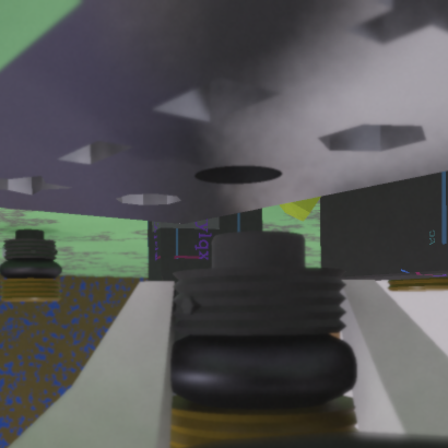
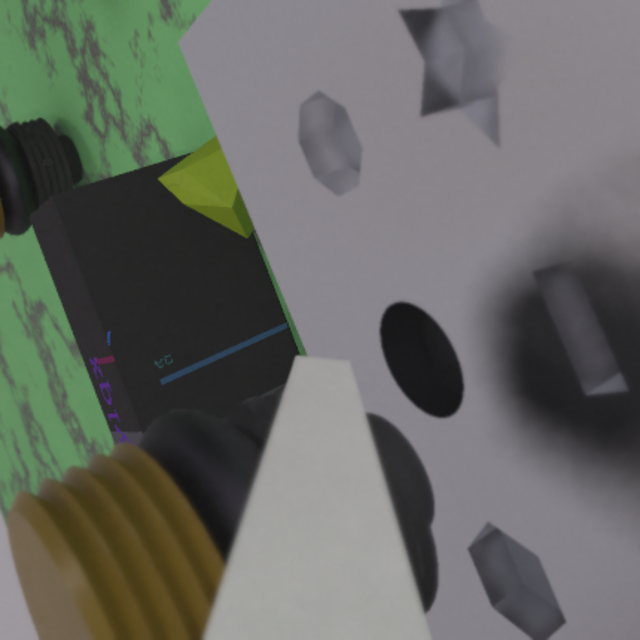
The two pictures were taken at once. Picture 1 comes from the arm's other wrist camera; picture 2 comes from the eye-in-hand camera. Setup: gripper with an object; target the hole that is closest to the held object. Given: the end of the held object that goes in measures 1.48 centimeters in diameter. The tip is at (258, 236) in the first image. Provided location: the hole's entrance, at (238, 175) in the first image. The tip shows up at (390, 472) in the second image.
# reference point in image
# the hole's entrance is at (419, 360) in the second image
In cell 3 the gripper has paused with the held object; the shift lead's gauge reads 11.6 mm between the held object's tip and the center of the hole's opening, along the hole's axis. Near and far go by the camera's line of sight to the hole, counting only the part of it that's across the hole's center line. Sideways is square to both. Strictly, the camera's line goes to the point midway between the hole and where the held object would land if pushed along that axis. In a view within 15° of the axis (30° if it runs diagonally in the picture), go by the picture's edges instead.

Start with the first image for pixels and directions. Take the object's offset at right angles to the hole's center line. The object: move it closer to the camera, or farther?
Farther
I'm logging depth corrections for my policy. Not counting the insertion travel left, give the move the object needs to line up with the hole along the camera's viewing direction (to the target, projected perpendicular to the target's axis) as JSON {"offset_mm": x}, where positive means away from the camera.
{"offset_mm": 9.0}
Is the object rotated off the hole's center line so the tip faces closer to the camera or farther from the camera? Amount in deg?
0°
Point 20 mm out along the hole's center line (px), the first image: (239, 291)
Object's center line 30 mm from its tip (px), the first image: (259, 425)
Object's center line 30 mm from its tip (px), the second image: (146, 621)
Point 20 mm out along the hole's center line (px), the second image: (284, 431)
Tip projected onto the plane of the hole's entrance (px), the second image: (466, 426)
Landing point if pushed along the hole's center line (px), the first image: (257, 162)
